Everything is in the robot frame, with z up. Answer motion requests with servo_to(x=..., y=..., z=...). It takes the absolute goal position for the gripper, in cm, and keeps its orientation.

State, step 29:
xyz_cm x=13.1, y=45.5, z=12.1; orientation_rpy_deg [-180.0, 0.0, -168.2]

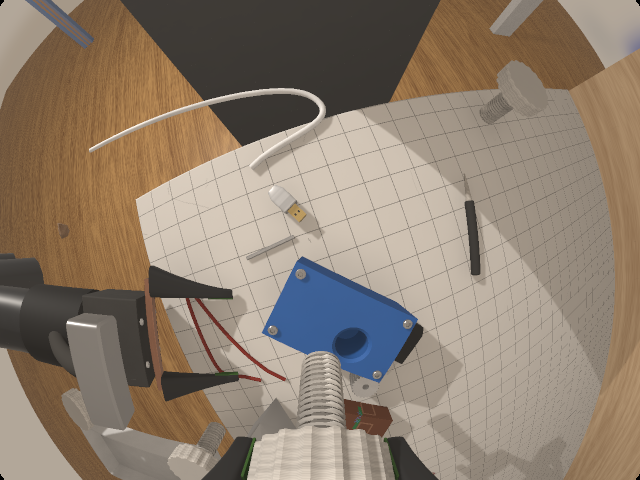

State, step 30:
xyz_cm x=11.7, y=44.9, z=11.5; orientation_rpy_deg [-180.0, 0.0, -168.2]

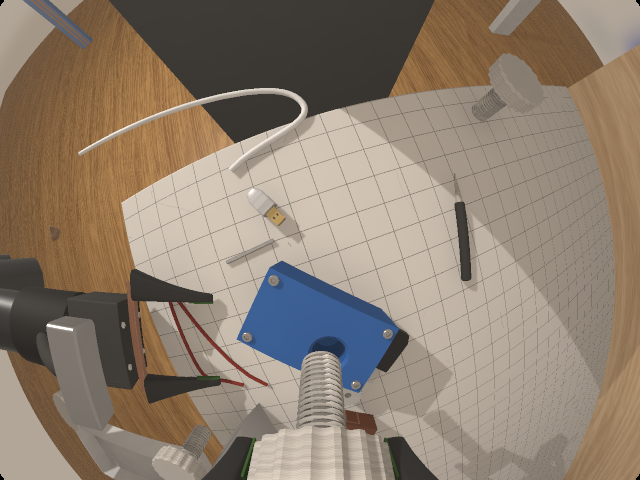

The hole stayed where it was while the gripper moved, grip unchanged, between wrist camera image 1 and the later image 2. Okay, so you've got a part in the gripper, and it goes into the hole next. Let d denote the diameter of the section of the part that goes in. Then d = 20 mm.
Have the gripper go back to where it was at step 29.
servo_to(x=13.1, y=45.5, z=12.1)
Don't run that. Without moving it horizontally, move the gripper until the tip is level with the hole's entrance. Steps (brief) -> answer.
Now at x=11.7, y=44.9, z=11.5
Move by x=0.0, y=0.0, z=-2.2
x: 11.7 + 0.0 = 11.7
y: 44.9 + 0.0 = 44.9
z: 11.5 - 2.2 = 9.3
Final answer: servo_to(x=11.7, y=44.9, z=9.3)
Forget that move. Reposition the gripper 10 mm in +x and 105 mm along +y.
servo_to(x=12.7, y=55.4, z=11.5)
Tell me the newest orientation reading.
[-180.0, 0.0, -168.2]
